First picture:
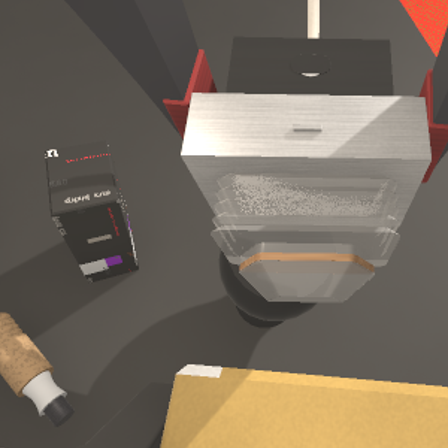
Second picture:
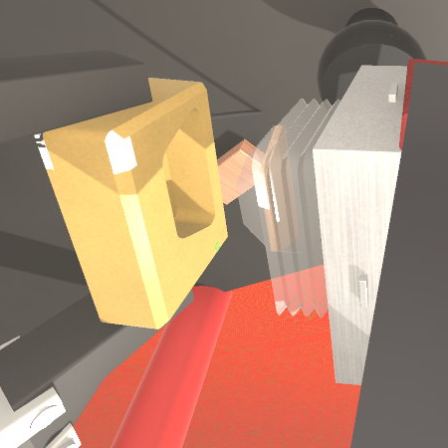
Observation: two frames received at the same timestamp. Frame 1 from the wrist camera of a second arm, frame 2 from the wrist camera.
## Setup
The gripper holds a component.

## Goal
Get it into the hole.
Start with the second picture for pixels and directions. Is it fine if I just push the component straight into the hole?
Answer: No. Tilt the component's rear end 3 degrees toward the bottom of the picture and 3 degrees further from the camera, pivoting on its tip. Move the component 2.1 mm toward the top of the picture and 2.4 mm further from the camera. Then slide it straight in.
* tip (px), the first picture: (305, 299)
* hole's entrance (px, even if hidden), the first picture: (298, 376)
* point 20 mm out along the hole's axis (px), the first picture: (306, 290)
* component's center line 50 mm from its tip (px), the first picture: (310, 126)
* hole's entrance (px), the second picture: (190, 182)
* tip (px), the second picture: (246, 196)
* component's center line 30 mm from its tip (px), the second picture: (360, 201)
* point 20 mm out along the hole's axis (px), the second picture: (262, 189)
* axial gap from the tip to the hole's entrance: 17.1 mm
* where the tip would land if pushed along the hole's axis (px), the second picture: (183, 189)
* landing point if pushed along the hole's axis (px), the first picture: (298, 376)
